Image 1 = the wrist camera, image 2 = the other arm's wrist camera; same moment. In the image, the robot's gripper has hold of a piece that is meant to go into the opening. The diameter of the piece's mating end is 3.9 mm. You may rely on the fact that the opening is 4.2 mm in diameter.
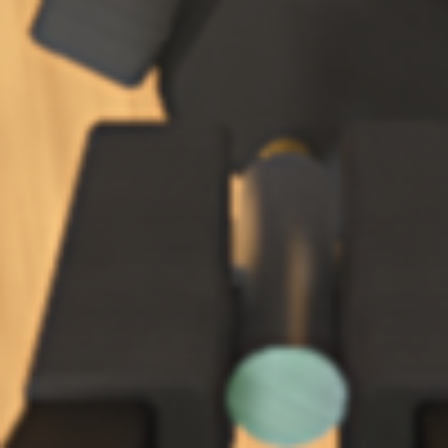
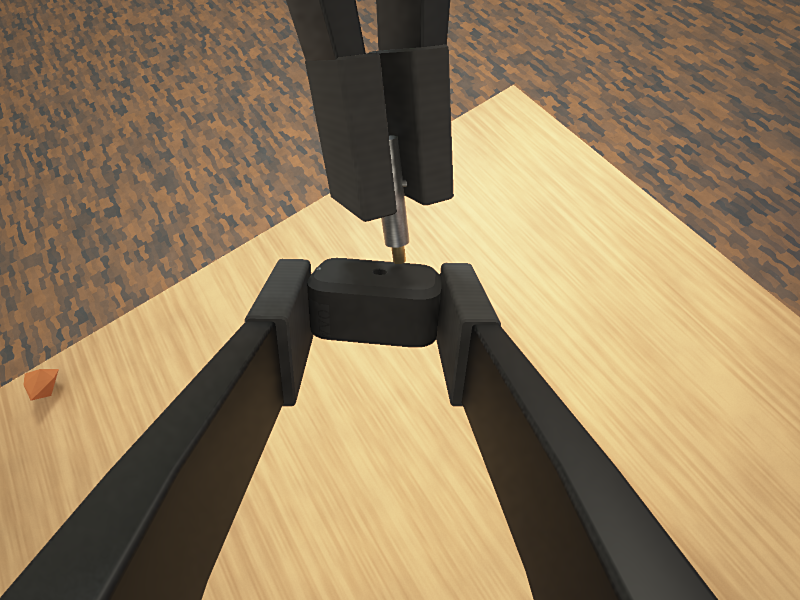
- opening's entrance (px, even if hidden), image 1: [376, 147]
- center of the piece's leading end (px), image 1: [286, 161]
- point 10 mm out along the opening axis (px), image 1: [361, 198]
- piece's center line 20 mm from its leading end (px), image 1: [286, 284]
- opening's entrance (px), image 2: [379, 271]
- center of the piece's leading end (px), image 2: [399, 261]
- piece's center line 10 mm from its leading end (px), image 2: [395, 229]
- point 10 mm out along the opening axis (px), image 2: [380, 239]
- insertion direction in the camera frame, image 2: [-0.05, 0.88, 0.48]
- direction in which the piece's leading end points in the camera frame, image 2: [0.11, 0.86, 0.50]
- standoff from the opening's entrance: 0.2 cm
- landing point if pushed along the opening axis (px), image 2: [399, 266]
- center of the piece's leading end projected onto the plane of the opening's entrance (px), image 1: [289, 153]
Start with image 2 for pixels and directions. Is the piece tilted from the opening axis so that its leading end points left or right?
right
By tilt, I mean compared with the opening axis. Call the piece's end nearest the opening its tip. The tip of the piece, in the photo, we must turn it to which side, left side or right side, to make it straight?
left
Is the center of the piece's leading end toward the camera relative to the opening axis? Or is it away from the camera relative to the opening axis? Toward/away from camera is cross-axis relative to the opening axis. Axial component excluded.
away
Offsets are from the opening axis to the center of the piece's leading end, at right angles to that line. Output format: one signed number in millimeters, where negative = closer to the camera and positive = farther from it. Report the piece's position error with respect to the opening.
4
